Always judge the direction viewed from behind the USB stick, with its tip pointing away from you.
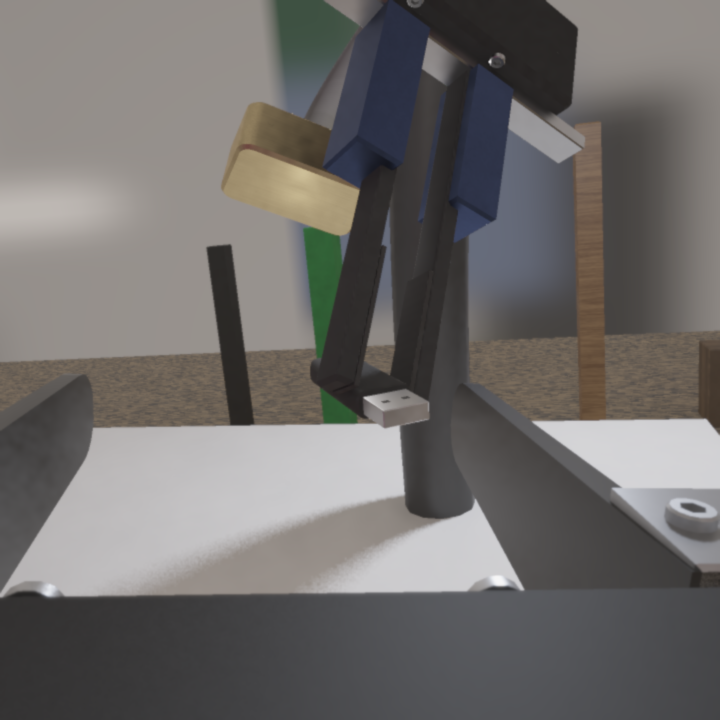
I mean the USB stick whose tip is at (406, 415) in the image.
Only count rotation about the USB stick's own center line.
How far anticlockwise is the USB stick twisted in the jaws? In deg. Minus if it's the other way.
-31
